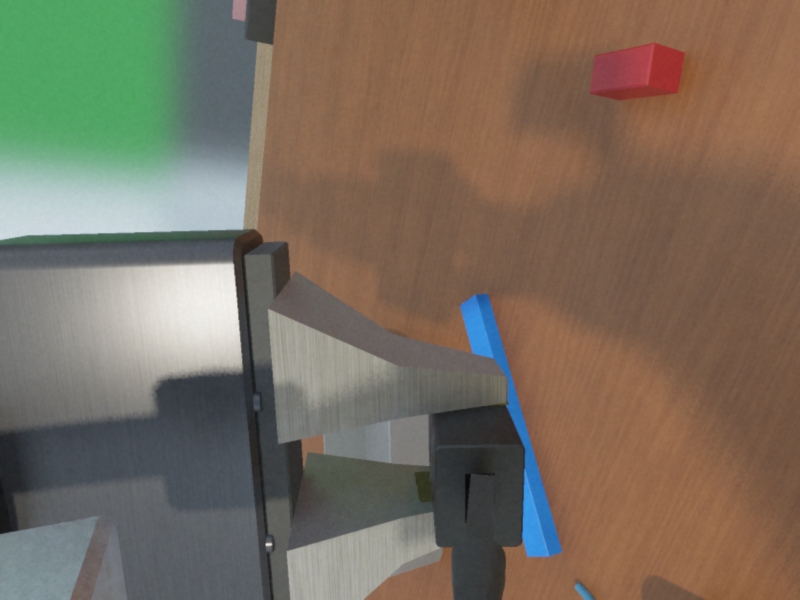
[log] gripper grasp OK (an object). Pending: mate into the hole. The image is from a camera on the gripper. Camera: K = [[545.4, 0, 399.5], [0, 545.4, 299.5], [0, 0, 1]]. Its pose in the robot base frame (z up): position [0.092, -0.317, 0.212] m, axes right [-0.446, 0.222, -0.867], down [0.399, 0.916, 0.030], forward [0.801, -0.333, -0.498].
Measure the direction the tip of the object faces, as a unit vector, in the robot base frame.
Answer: [0.56, -0.54, -0.63]

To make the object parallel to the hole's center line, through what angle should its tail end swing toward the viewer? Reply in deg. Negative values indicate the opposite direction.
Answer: 2

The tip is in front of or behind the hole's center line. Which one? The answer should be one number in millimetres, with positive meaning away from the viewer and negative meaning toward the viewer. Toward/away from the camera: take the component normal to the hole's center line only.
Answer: -2

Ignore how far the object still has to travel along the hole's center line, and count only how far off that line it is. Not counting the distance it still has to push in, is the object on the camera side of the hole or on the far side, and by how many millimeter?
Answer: On the camera side, 2 mm.

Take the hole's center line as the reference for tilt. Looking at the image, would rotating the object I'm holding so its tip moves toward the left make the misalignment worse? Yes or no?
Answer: No

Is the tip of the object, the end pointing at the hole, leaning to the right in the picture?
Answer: Yes

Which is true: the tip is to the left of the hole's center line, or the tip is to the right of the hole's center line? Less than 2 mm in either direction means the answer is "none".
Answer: none

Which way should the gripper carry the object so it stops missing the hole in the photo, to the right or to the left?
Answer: It should carry it to the left.

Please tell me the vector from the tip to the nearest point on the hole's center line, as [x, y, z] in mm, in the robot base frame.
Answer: [1.3, 1.7, 0.0]

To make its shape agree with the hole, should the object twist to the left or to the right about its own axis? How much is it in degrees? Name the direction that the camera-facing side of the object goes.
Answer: 0°

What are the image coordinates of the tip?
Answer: [482, 495]

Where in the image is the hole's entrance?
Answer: [479, 498]

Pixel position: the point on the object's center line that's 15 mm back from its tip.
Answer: [479, 551]

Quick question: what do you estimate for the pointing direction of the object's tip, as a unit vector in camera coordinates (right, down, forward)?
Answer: [0.18, -0.29, 0.94]

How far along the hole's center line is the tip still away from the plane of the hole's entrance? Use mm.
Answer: 2 mm

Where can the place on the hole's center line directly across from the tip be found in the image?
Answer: [481, 504]

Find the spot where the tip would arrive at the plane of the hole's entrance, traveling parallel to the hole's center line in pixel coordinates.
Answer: [481, 488]

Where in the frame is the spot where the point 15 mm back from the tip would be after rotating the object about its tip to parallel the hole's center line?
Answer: [494, 546]
